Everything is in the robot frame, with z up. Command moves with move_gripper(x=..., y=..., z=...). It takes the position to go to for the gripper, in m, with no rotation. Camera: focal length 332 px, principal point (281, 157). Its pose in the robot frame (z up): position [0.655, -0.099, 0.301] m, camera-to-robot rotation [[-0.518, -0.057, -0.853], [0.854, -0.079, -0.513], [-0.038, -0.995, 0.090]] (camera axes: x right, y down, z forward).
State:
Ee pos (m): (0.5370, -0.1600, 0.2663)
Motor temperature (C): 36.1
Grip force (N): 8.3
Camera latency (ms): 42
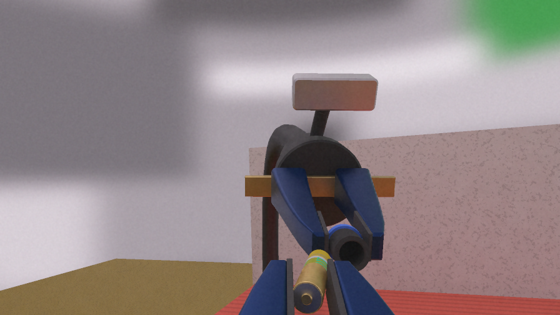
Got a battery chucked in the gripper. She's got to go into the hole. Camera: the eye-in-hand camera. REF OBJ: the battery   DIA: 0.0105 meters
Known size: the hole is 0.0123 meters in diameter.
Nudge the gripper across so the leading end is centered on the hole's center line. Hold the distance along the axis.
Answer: move_gripper(x=0.5283, y=-0.1454, z=0.2658)
